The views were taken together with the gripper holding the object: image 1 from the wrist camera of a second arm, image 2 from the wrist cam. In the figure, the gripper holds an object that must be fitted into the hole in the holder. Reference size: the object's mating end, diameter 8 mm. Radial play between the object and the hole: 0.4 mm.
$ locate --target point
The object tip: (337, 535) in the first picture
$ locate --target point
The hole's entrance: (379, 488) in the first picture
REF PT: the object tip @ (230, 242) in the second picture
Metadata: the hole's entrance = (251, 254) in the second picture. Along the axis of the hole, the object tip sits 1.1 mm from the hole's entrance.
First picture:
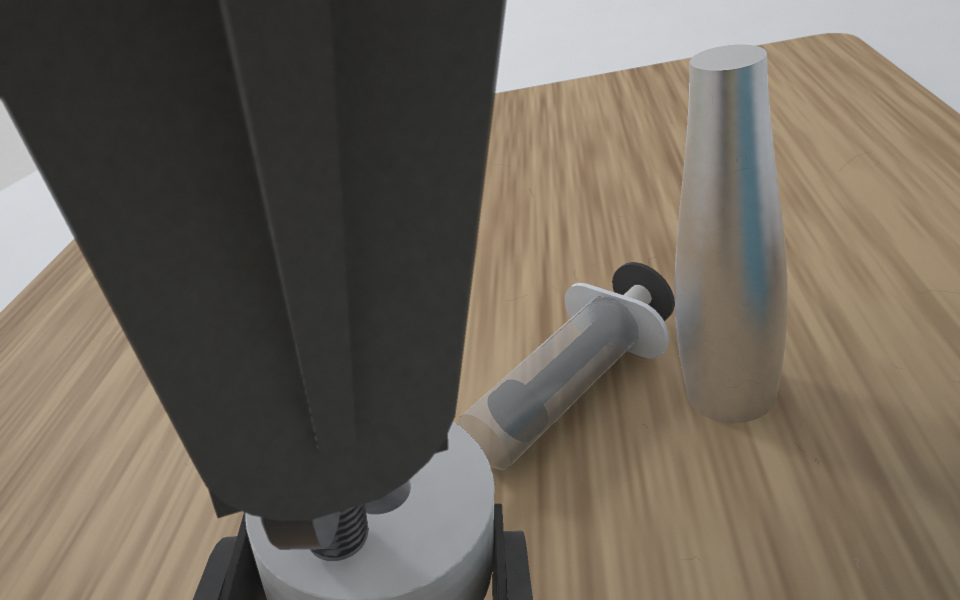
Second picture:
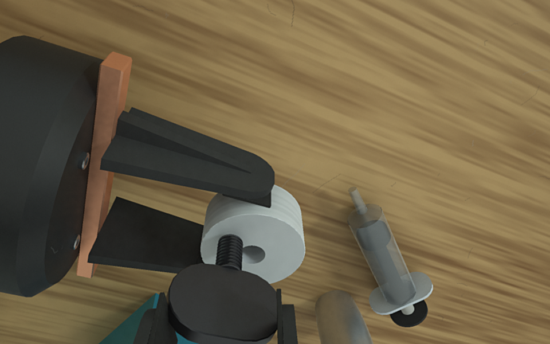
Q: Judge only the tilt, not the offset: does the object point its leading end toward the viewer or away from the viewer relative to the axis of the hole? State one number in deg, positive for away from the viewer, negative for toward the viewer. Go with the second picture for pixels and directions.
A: 0

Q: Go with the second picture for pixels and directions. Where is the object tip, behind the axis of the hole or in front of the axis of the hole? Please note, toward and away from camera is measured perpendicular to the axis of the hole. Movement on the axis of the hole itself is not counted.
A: In front

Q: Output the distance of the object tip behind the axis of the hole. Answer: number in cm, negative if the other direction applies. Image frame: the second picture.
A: -0.64

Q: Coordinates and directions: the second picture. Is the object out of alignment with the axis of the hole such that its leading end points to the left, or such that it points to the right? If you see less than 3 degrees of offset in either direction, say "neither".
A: neither
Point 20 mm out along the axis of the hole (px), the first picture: (366, 379)
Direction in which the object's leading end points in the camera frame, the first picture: [0.00, 0.82, 0.58]
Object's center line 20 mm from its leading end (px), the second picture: (226, 296)
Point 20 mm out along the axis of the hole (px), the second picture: (250, 307)
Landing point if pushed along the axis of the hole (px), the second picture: (230, 240)
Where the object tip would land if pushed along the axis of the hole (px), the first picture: (338, 541)

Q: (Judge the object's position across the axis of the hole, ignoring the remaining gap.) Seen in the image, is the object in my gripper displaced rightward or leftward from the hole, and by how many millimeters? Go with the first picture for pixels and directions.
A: Leftward, 6.2 mm

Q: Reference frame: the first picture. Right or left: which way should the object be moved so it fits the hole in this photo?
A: right

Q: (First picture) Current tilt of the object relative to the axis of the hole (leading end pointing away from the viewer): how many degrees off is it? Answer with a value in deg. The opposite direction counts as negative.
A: 0
